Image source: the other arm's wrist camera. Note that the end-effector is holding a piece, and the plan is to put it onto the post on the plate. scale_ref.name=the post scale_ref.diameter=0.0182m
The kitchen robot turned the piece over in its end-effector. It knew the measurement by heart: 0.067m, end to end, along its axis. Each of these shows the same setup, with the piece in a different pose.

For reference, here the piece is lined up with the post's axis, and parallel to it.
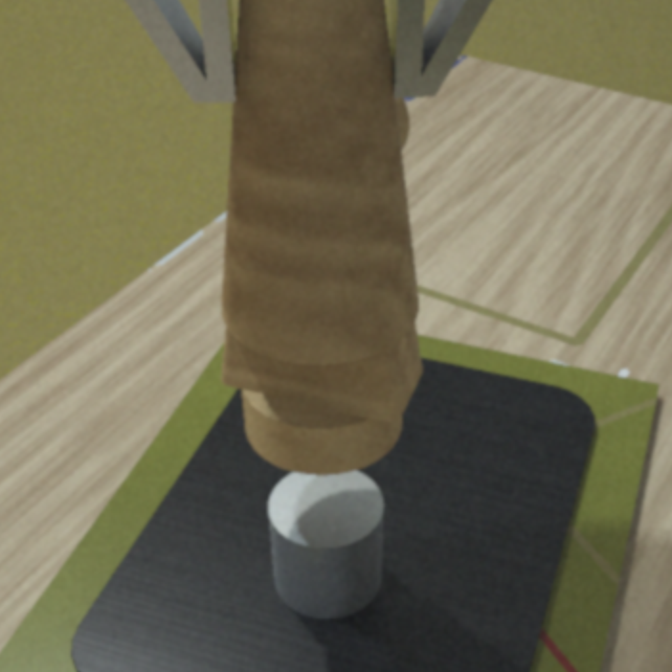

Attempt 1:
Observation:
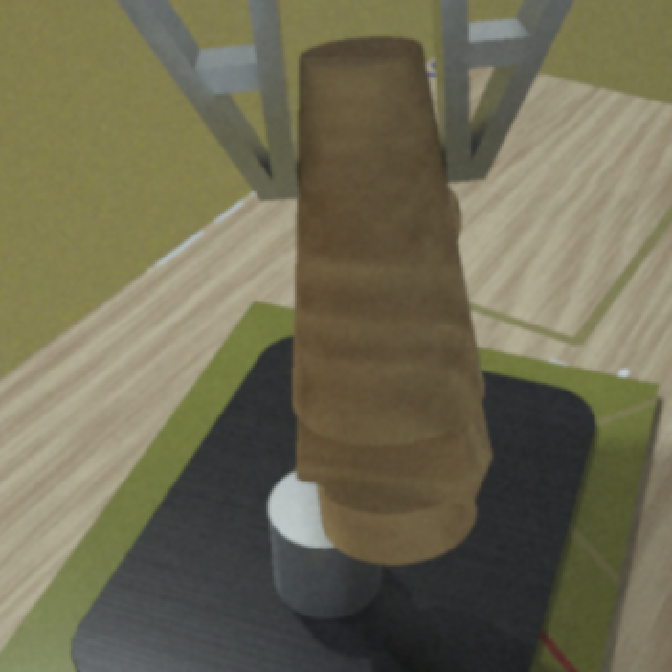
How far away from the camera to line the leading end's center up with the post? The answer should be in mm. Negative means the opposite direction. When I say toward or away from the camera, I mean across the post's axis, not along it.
8
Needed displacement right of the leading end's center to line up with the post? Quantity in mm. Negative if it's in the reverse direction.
-11
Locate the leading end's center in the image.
(398, 515)
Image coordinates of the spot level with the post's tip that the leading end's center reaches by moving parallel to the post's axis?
(397, 543)
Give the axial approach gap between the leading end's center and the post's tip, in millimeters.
6

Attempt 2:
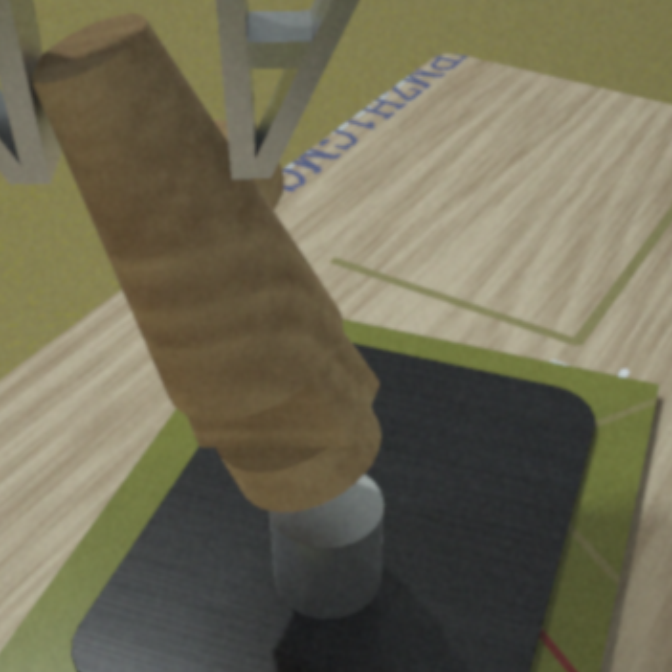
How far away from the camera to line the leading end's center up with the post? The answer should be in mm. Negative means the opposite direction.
0
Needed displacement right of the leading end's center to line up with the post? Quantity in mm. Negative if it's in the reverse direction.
2
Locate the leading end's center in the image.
(309, 454)
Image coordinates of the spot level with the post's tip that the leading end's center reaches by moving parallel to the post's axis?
(311, 505)
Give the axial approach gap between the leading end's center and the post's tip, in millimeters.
11

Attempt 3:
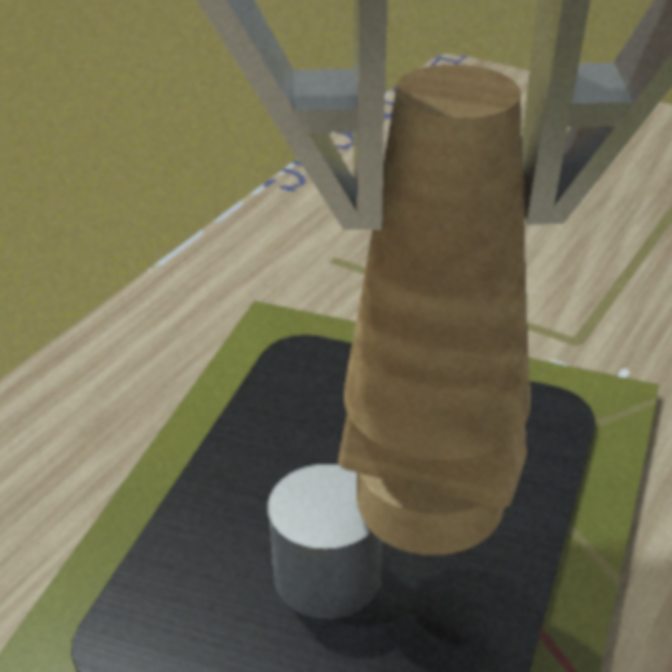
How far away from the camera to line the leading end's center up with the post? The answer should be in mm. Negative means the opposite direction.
1
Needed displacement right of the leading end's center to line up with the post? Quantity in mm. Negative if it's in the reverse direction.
-16
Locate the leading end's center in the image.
(429, 500)
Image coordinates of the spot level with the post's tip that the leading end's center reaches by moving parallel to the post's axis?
(429, 510)
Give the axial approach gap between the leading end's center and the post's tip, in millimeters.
2

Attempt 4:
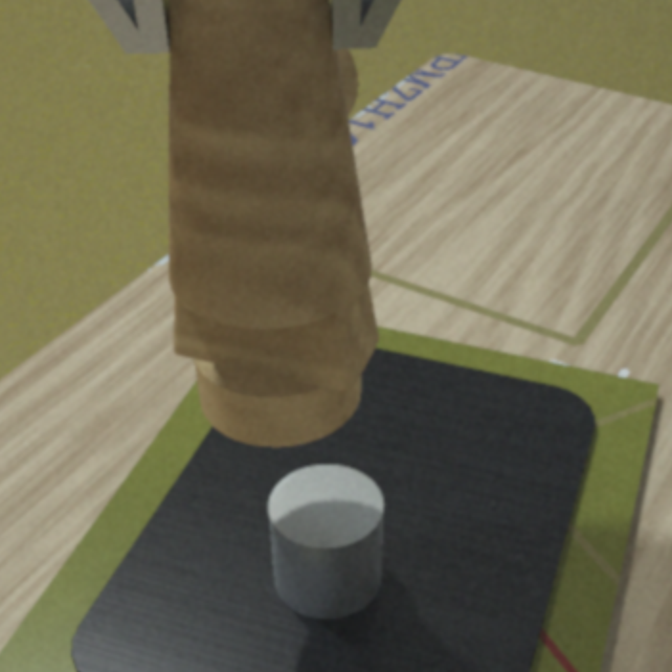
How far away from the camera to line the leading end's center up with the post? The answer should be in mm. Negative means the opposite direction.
0
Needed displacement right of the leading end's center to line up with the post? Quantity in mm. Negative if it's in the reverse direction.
6
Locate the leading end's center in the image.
(280, 393)
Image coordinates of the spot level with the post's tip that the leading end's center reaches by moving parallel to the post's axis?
(287, 504)
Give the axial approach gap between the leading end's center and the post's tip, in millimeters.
23

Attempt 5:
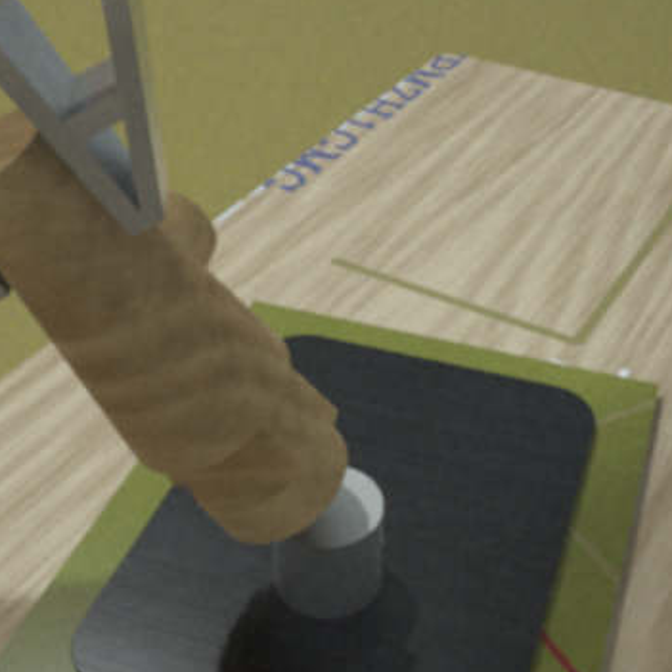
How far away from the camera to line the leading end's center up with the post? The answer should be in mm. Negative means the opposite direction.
-1
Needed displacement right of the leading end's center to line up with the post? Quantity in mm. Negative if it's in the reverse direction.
7
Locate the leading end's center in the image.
(282, 481)
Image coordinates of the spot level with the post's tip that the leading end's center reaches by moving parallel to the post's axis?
(284, 504)
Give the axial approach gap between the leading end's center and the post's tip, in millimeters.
5

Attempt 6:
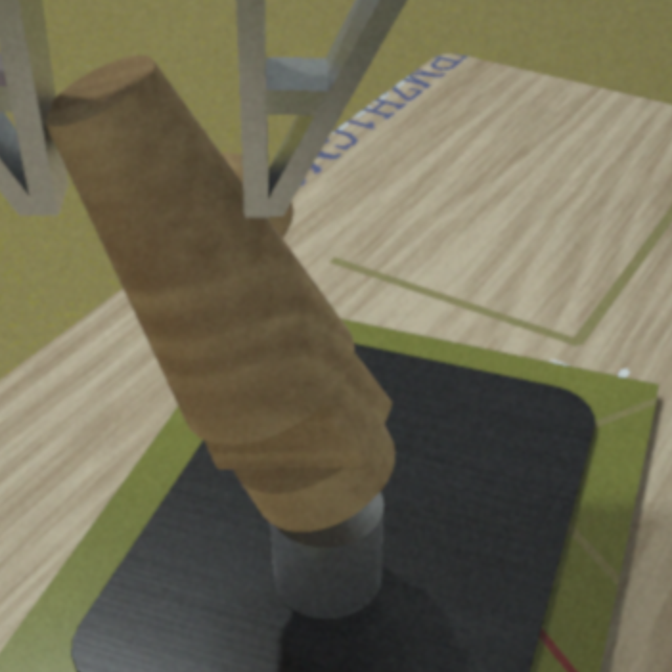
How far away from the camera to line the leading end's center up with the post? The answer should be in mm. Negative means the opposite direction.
0
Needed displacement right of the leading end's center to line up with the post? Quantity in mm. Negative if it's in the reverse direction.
0
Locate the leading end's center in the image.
(325, 473)
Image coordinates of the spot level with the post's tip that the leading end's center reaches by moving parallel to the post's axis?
(326, 504)
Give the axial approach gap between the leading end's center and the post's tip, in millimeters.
7

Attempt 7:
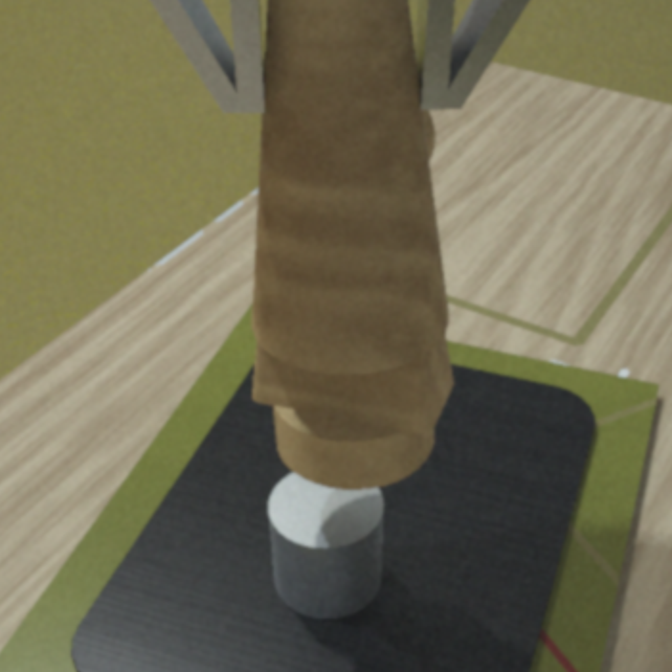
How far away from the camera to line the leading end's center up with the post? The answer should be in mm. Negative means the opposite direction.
2
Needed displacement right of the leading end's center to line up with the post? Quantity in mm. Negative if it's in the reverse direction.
-5
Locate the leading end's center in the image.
(355, 438)
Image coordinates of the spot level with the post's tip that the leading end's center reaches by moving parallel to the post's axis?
(355, 513)
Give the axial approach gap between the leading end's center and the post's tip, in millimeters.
16
